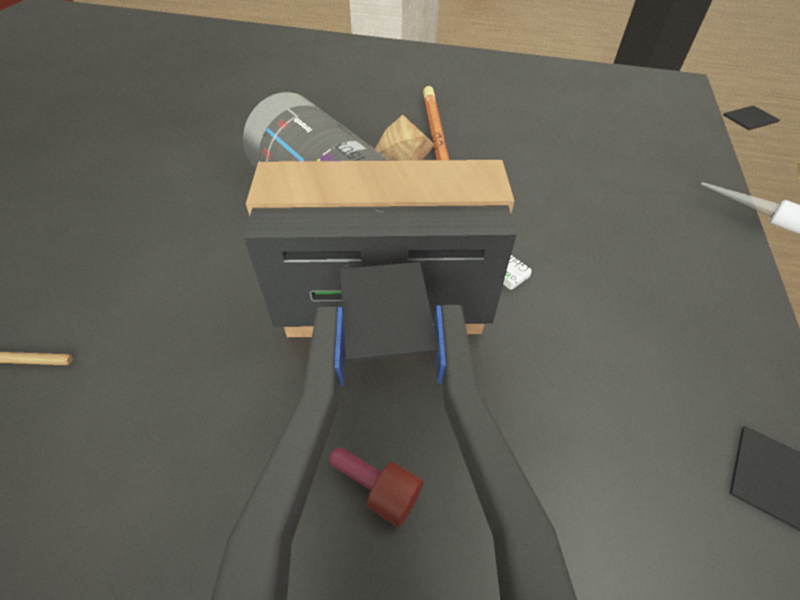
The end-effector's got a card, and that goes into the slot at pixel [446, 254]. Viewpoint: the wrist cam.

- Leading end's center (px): [380, 267]
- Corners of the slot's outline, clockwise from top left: [408, 251], [484, 250], [483, 258], [408, 259]
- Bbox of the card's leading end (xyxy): [340, 261, 419, 273]
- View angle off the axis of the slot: 45°
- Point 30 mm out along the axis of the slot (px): [455, 324]
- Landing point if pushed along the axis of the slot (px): [380, 232]
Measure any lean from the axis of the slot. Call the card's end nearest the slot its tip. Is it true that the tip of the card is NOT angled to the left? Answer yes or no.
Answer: no
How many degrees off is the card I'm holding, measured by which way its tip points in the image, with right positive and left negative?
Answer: -6°
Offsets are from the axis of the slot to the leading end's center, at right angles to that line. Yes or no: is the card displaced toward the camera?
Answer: Yes
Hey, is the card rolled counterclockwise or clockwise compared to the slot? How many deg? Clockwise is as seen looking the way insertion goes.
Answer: 0°
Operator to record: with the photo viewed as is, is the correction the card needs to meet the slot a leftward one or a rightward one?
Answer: Rightward
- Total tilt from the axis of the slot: 6°
